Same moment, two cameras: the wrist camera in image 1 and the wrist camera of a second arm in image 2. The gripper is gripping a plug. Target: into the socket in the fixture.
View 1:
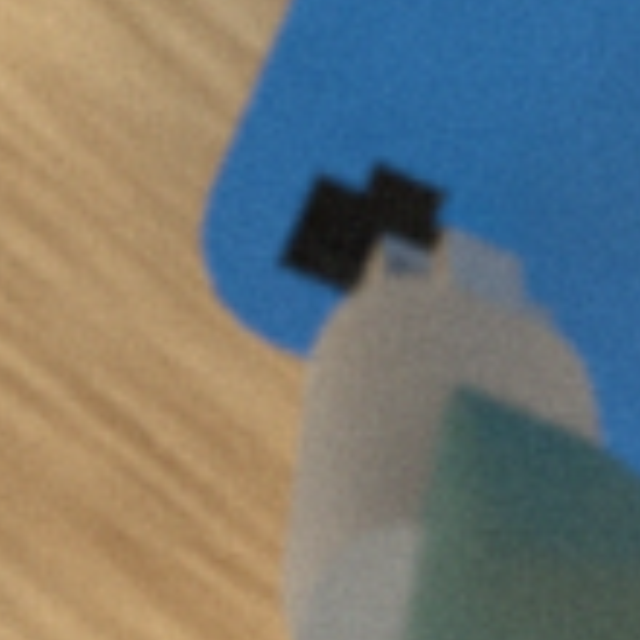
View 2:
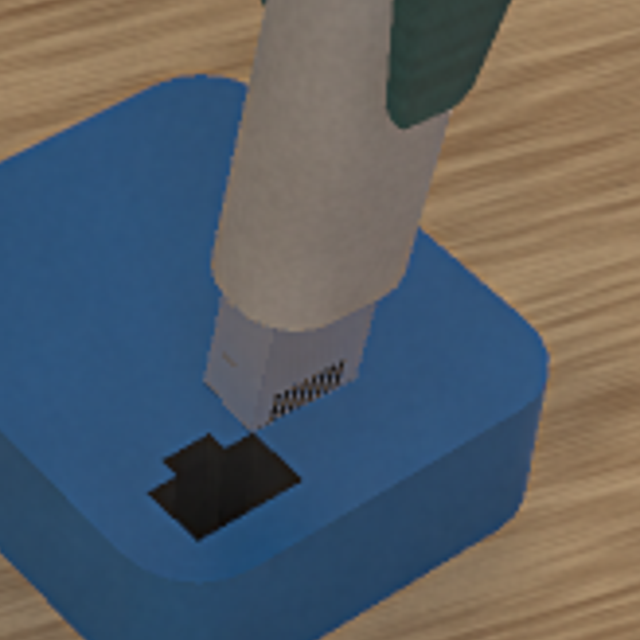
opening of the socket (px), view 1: (378, 253)
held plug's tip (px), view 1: (446, 317)
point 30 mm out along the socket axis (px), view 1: (378, 343)
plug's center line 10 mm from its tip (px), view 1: (448, 366)
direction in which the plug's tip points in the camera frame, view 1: [0.09, -0.33, 0.94]
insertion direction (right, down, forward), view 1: [0.09, -0.22, 0.97]
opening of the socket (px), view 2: (225, 486)
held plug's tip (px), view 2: (279, 381)
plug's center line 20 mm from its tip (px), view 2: (318, 225)
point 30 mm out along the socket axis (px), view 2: (246, 242)
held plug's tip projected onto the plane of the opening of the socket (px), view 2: (270, 464)
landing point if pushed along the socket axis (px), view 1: (442, 286)
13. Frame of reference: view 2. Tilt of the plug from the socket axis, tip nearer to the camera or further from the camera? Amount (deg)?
3 deg further
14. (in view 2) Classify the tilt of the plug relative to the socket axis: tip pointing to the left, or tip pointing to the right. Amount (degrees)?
5 deg left
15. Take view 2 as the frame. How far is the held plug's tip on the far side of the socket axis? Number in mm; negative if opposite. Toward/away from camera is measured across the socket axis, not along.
3.1
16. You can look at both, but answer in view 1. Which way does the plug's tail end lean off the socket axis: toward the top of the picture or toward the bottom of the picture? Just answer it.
down
